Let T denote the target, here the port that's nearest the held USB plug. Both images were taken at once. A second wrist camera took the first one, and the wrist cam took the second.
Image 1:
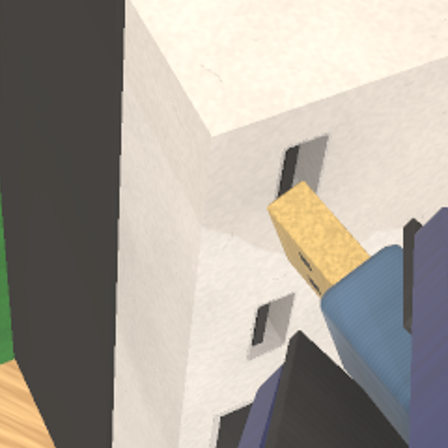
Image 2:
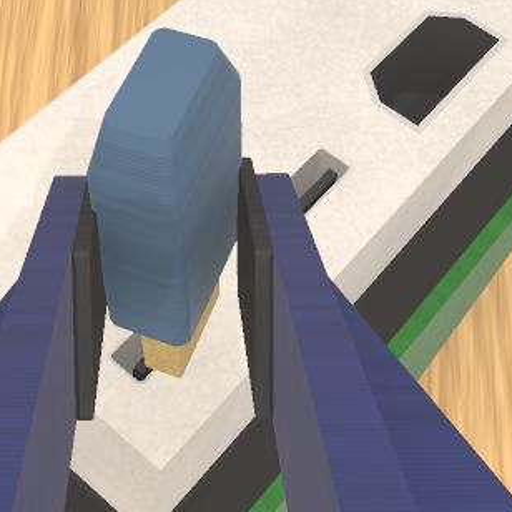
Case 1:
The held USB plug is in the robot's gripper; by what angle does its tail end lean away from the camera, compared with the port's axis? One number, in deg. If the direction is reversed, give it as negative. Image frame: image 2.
0
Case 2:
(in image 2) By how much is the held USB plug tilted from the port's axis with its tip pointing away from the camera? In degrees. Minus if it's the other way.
0
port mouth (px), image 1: [300, 177]
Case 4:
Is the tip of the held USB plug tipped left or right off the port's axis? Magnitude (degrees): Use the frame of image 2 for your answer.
right, 8 deg
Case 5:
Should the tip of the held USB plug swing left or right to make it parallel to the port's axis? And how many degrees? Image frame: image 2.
left, 8 deg
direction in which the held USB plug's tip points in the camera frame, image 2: [0.06, 0.70, 0.71]
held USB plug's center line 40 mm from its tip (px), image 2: [163, 99]
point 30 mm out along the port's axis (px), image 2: [183, 185]
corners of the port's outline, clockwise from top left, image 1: [285, 148], [329, 133], [313, 204], [273, 220]
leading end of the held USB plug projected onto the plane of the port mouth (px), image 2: [180, 346]
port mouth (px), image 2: [159, 334]
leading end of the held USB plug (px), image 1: [294, 220]
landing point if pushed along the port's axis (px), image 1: [275, 189]
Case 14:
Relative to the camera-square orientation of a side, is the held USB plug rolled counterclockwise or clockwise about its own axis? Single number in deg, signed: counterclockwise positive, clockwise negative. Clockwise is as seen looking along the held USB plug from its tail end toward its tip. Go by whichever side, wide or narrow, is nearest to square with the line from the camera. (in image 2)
-27
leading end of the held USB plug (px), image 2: [183, 329]
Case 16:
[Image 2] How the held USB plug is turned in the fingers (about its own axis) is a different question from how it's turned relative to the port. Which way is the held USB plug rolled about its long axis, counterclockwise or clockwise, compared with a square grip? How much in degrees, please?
clockwise, 23 deg
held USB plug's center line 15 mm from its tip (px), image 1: [386, 327]
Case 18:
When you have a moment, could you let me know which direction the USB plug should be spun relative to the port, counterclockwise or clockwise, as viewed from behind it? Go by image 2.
Clockwise
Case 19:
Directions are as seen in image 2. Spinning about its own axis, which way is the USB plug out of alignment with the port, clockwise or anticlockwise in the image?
It's out anticlockwise.
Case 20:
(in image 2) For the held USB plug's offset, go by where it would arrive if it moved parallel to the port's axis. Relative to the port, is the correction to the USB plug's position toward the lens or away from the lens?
Away from the lens
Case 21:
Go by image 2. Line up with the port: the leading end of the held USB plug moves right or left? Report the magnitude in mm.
left, 2.6 mm
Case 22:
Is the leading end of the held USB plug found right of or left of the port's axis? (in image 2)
right
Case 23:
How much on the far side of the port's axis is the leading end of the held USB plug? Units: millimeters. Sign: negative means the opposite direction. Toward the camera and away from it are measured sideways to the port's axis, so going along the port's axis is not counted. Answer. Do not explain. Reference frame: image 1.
-0.7
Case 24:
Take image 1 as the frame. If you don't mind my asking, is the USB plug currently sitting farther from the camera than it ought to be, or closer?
closer
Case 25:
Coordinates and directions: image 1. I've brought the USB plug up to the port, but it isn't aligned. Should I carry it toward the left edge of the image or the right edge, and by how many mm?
The right edge, 2.7 mm
